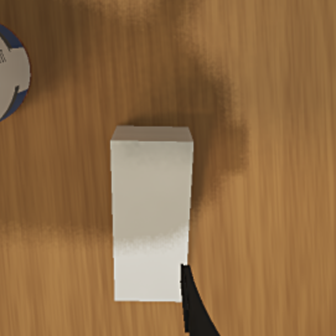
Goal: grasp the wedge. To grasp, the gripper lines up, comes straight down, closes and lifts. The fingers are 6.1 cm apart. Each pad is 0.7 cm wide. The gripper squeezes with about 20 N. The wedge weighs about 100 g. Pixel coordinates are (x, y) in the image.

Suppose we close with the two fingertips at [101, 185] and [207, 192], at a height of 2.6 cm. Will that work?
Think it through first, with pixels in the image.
Way in: clear.
The fingers overlap it by 0.8 cm from their tips.
Width at the pads: 4.3 cm
Once gripped, the pads press on it head-on.
Weight: about 100 g
Center of mass: [151, 196], 0.8 cm horizontally from the middle of where it's gripped
The pads can hold that.
Answer: Yes.
